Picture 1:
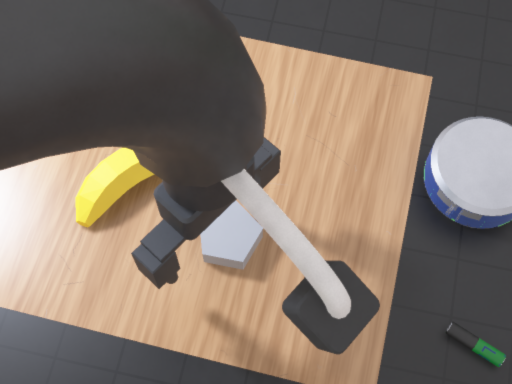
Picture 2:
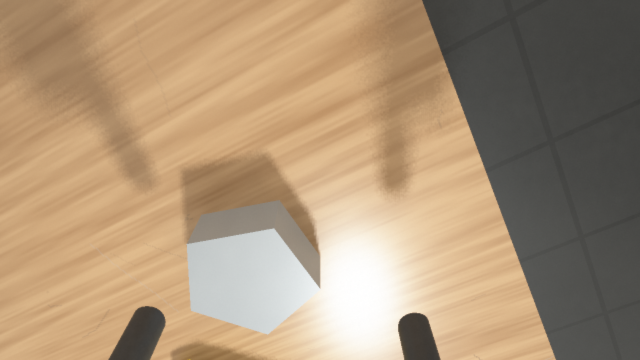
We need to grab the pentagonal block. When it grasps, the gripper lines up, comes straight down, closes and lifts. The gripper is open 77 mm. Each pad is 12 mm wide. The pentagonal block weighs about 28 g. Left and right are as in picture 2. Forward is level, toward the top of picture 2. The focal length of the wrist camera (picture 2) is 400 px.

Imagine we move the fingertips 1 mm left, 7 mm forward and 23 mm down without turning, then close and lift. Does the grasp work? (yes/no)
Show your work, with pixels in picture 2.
Open fingertips: (180, 255) and (385, 260)
Their height above the table: 10 mm
Way in: clear.
The fingers overlap it by 8 mm from their tips.
Width at the pads: 42 mm
Once gripped, the pads press on it about 20° from head-on.
Weight: about 28 g
Center of mass: (252, 266), 5 mm horizontally from the middle of where it's gripped
The pads can hold that.
Answer: yes

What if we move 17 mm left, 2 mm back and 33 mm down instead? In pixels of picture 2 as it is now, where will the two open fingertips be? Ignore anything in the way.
(154, 259) and (342, 264)

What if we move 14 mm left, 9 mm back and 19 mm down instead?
(151, 296) and (350, 301)

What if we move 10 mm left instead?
(135, 317) and (366, 322)
